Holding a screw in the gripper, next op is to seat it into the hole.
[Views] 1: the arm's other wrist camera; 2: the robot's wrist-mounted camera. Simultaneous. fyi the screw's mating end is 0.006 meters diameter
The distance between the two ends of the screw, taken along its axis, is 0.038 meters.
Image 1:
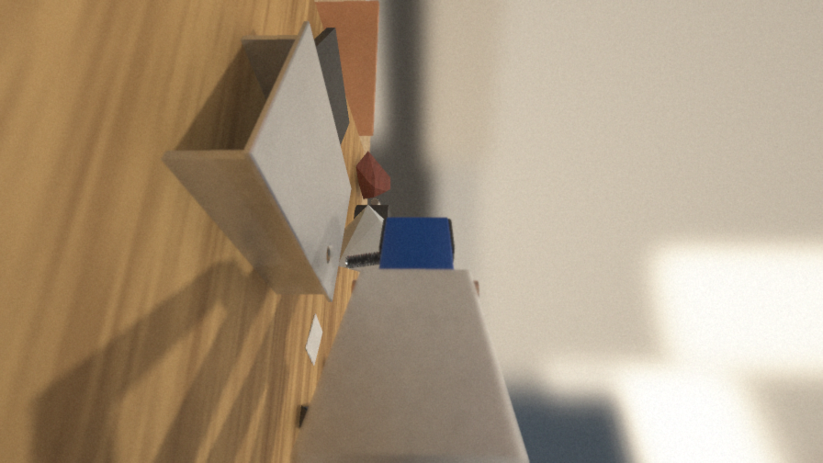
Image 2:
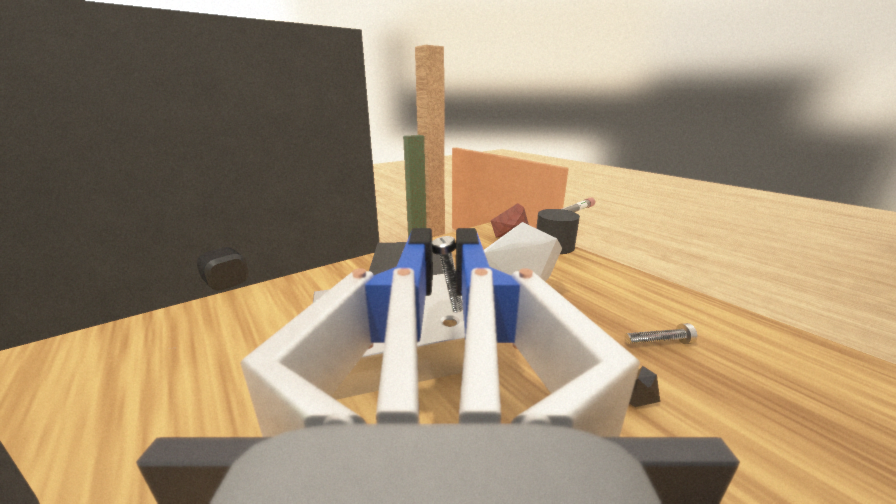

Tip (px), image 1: (347,262)
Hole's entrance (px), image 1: (329,255)
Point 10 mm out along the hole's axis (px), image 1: (353,255)
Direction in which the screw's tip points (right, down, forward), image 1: [-0.98, 0.15, 0.15]
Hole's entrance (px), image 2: (449,320)
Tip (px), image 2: (457,309)
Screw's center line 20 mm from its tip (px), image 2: (450,275)
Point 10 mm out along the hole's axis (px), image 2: (449,304)
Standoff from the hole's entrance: 7 mm
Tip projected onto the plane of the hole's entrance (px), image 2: (457,321)
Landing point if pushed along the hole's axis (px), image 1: (331,262)
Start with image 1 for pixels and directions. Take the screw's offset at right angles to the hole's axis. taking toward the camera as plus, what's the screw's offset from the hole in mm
-3 mm
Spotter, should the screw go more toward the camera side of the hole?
Yes
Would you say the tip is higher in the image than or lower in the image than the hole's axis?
Lower
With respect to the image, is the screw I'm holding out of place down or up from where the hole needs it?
down
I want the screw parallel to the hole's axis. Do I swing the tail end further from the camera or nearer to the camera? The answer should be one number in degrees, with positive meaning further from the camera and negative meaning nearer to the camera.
+7.7
